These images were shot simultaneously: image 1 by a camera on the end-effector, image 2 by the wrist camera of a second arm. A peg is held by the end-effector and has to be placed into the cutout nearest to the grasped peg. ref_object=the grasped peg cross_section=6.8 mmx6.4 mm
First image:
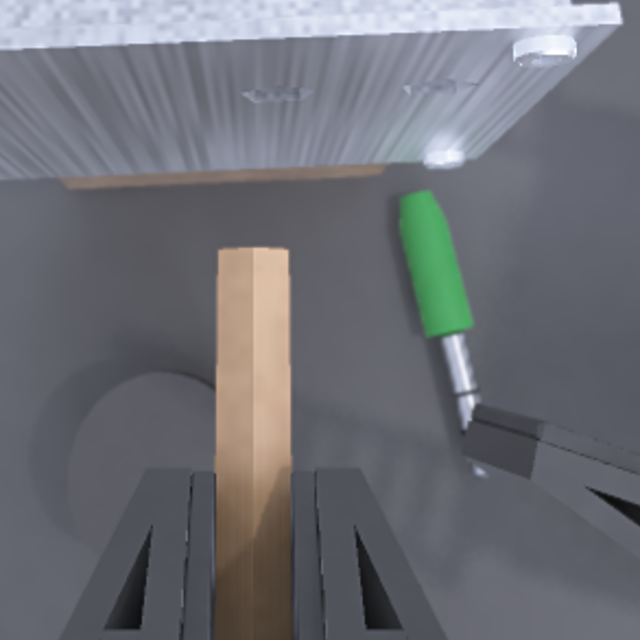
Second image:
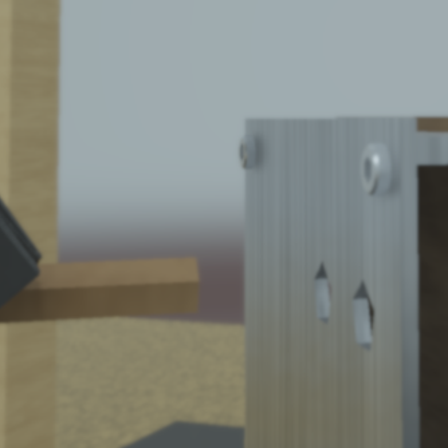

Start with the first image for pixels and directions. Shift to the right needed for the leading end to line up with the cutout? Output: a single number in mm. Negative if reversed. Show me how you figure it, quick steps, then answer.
Leading end at (253, 250), cutout at (278, 94)
Gap along the axis ≈ 15.4 mm
Pushed straight in, it lands at (247, 92)
Its miss has a component of 31.2 px to the left
Scale that way ≈ 9.67 px/mm
Offset = 31.2 / 9.67 = 3.2 mm
Answer: +3.2
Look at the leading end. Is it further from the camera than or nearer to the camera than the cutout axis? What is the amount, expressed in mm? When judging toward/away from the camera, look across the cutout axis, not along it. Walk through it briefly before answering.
The first image: leading end at (253, 250), cutout at (278, 94)
The second image: leading end at (195, 286), cutout at (322, 294)
Let g be the gap along the axis, d the offset away from the first image's camera, and s the offset to the right in the first image
s ≈ -3.2 mm
In the first image it looks 14.7 mm out along the axis: 0.98 g + 0.21 d = 14.7
In the second image it looks -1.9 mm across the axis (down is positive): 0.99 d + 0.15 s = -1.9
Solving: g = 15.3 mm, d = -1.4 mm
Answer: Nearer, 1.4 mm
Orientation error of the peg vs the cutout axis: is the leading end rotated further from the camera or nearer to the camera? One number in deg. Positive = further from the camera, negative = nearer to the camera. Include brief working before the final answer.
Leading end at (253, 250)
30 mm back along its center line: (253, 618)
If it were straight, that would be at (268, 617)
The difference has a component of 0.3 px nearer to the camera
At about 2.44 px/mm, that's 0.3 / 2.44 = 0.1 mm
Its tail end leans asin(0.1 / 30) = 0° that way
Answer: 0
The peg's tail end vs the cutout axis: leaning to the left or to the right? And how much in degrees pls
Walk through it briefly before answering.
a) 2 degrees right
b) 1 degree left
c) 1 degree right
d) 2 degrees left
Leading end at (253, 250)
30 mm back along its center line: (253, 618)
If it were straight, that would be at (268, 617)
The difference has a component of 14.6 px to the left
At about 11.59 px/mm, that's 14.6 / 11.59 = 1.3 mm
Its tail end leans asin(1.3 / 30) = 2° that way, so its leading end points to the right
Answer: d
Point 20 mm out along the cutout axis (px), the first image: (288, 301)
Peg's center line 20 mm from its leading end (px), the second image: (25, 294)
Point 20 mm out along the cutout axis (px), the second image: (161, 304)
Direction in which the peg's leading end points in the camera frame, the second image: [0.96, 0.02, 0.29]
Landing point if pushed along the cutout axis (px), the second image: (315, 279)
